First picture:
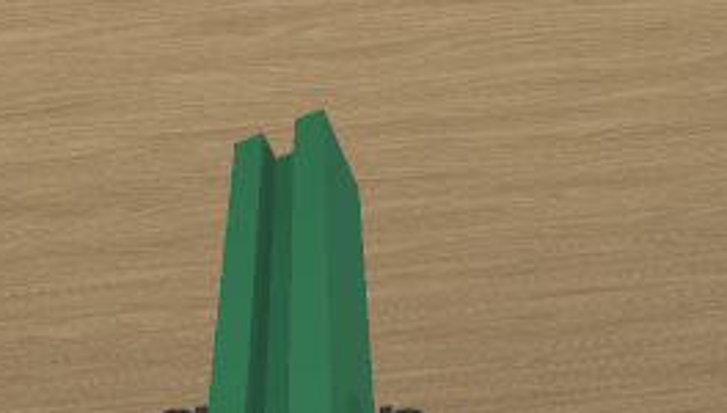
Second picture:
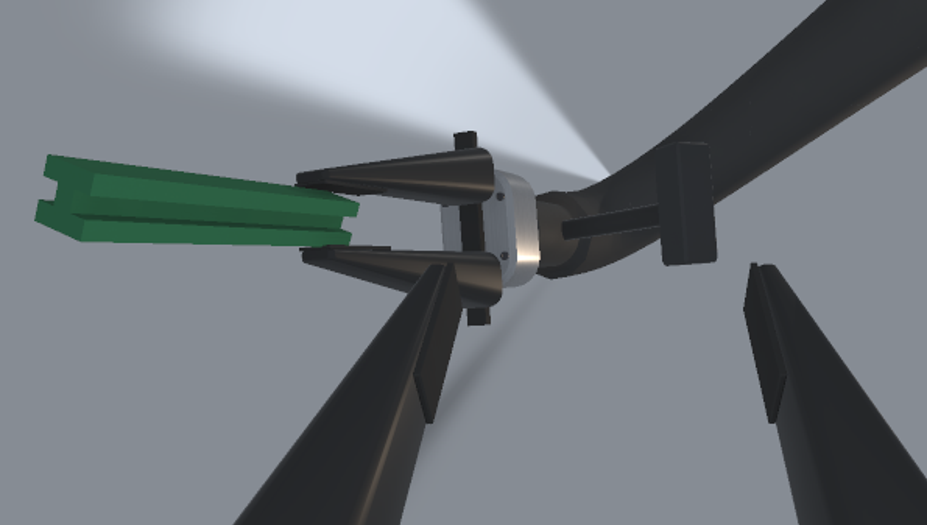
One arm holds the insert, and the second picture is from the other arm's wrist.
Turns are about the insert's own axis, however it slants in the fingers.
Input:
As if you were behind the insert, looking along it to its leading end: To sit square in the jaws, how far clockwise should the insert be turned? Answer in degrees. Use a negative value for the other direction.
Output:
+23
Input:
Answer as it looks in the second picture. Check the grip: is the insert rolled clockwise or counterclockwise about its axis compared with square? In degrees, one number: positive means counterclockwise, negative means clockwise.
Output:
-23
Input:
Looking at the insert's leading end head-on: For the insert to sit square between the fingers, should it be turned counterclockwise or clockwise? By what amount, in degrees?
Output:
23° counterclockwise
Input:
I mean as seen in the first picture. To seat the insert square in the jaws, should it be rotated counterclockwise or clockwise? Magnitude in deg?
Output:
23° clockwise
